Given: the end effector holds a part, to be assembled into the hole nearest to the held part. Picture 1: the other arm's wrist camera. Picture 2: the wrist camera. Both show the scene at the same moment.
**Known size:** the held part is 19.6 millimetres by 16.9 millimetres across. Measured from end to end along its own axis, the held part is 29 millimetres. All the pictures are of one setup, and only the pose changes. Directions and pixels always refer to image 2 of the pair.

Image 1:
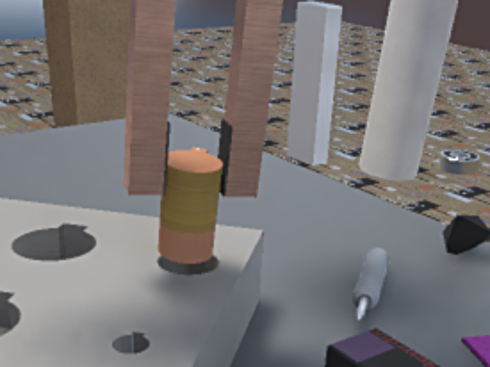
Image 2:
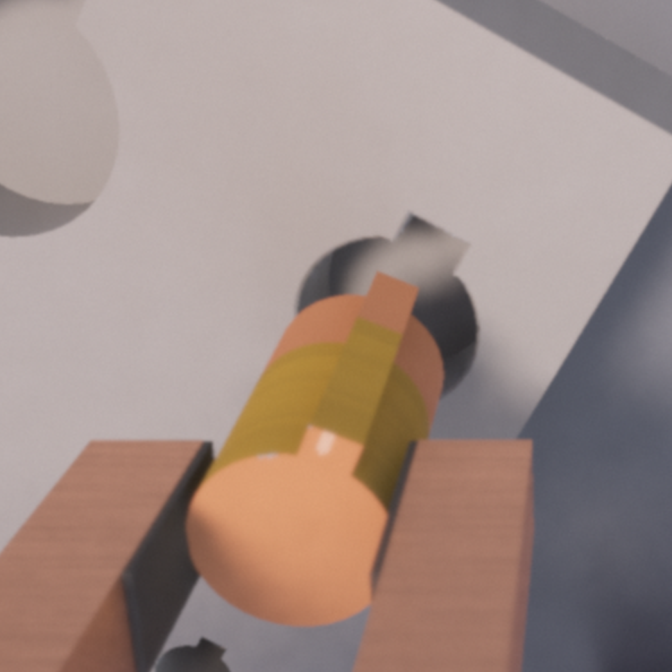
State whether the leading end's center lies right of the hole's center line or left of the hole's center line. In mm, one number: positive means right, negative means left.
-1.6

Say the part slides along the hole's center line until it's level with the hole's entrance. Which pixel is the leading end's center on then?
(372, 349)

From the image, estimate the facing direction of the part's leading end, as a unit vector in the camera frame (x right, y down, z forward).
[0.02, -0.41, 0.91]

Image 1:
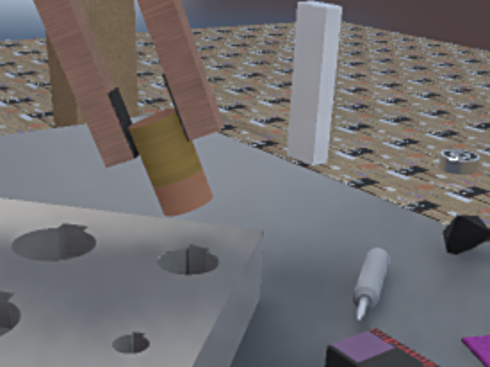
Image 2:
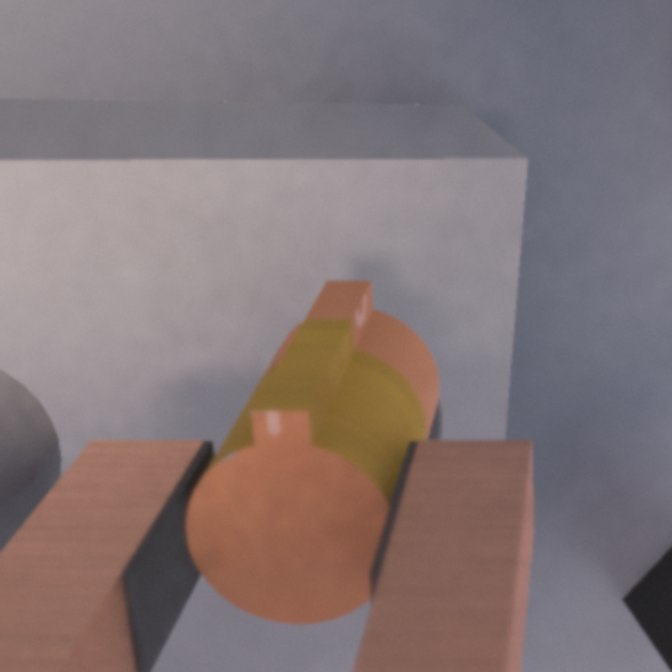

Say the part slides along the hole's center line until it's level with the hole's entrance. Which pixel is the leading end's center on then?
(331, 332)

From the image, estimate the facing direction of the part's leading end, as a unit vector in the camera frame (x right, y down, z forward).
[0.00, -0.34, 0.94]
